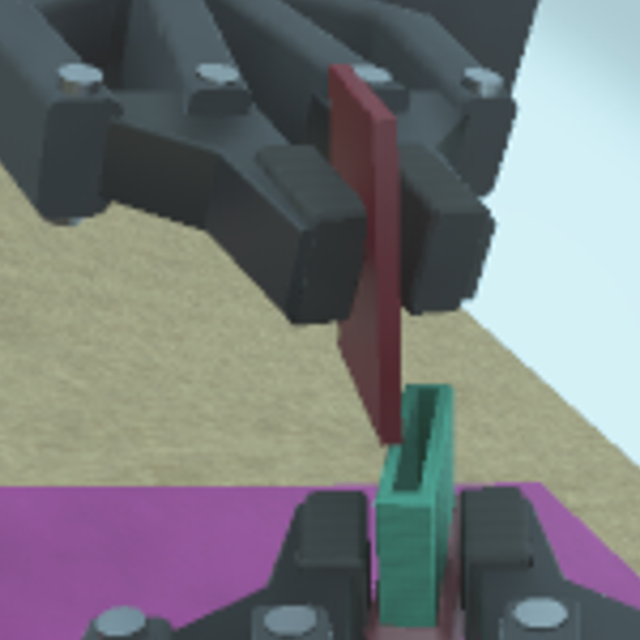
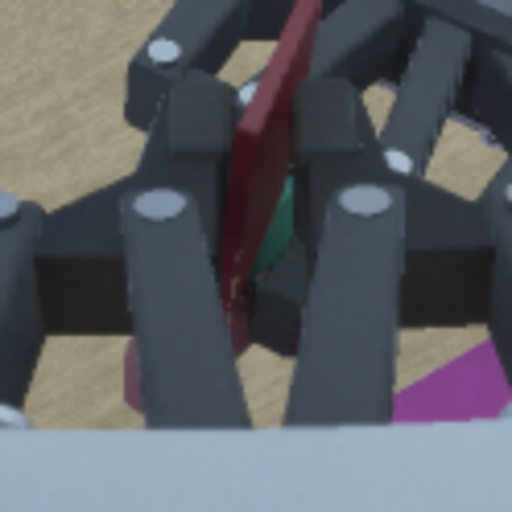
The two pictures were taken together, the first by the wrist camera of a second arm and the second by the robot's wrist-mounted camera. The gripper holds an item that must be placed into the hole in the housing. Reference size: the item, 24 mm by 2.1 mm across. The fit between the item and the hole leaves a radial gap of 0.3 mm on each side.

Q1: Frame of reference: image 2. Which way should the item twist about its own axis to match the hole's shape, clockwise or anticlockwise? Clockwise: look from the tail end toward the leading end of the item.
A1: Clockwise

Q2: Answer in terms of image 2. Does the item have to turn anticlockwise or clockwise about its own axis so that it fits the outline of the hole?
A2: Clockwise

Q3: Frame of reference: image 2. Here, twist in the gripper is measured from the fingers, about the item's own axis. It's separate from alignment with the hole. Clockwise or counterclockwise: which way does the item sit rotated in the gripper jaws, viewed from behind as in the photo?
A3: Clockwise

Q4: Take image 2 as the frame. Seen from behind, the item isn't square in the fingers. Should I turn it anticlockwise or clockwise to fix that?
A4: anticlockwise

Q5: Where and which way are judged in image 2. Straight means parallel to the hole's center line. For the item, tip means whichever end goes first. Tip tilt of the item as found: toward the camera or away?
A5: As found, the tip is tilted 2° toward the camera.

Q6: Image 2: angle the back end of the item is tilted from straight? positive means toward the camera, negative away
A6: -2°

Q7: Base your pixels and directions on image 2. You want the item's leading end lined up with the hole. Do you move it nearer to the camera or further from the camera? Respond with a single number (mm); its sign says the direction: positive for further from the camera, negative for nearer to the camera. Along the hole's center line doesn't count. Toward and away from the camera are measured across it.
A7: 6.3
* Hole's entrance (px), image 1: [417, 436]
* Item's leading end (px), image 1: [367, 393]
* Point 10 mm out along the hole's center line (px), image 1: [415, 344]
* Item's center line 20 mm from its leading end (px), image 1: [362, 208]
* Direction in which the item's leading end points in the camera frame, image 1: [-0.01, 0.90, 0.43]
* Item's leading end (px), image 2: [248, 254]
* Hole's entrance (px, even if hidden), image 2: [229, 223]
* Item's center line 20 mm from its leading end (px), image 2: [269, 135]
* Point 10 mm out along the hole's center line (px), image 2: [236, 170]
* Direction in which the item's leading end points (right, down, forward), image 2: [-0.15, 0.78, 0.61]
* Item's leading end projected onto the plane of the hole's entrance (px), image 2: [246, 268]
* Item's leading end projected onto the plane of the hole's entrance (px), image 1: [368, 418]
